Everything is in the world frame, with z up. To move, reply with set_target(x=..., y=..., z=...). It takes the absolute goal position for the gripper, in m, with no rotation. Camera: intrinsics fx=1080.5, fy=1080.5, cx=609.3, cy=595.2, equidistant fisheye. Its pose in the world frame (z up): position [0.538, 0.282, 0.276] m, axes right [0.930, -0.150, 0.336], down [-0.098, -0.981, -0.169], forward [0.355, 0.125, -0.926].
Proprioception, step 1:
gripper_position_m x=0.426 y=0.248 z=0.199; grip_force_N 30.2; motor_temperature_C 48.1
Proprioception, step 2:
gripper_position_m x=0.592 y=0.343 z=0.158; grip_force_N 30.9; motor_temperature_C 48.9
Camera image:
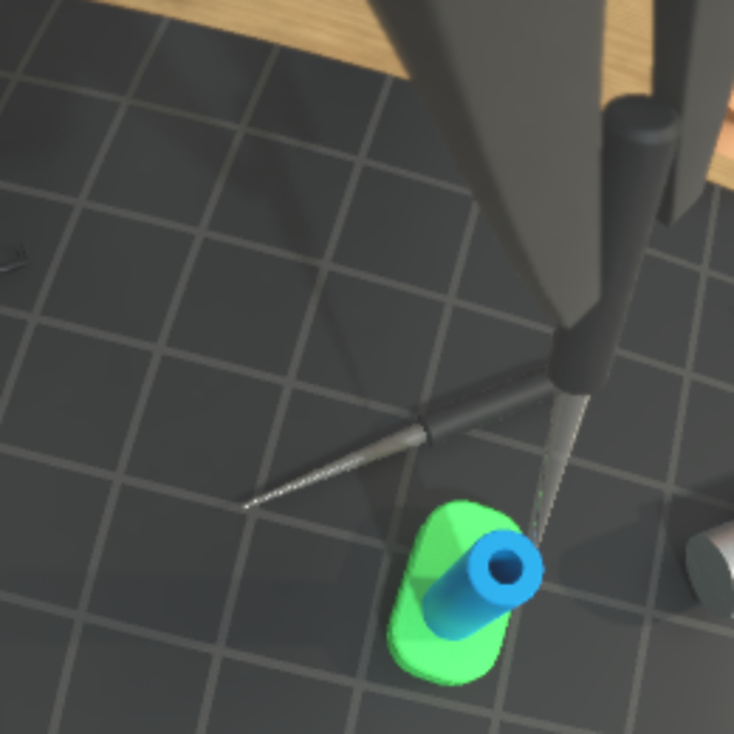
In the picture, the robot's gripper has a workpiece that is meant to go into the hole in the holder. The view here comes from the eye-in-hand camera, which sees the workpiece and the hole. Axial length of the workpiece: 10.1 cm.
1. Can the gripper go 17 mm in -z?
set_target(x=0.592, y=0.343, z=0.141)
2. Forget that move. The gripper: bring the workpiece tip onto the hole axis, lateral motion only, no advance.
set_target(x=0.591, y=0.343, z=0.158)
